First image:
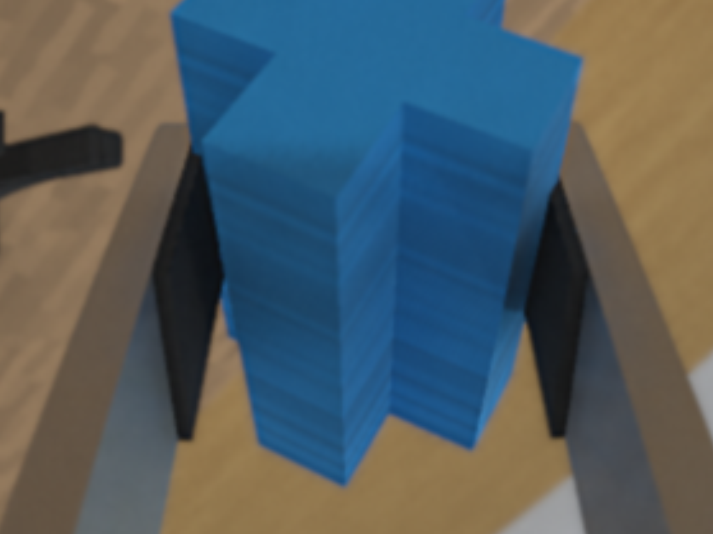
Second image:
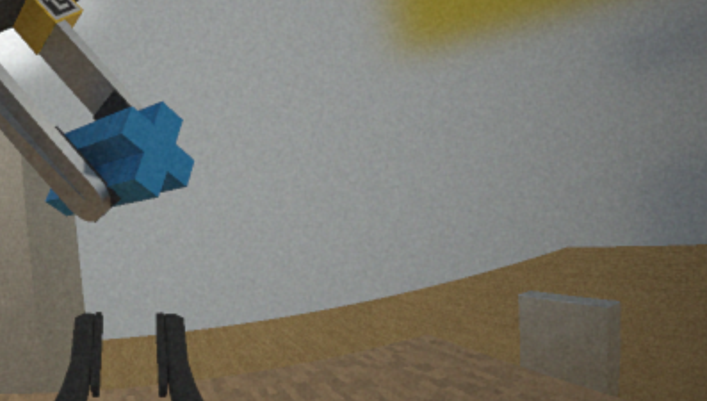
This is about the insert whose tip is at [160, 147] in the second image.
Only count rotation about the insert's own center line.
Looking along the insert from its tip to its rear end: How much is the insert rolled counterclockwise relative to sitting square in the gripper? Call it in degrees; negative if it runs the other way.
28
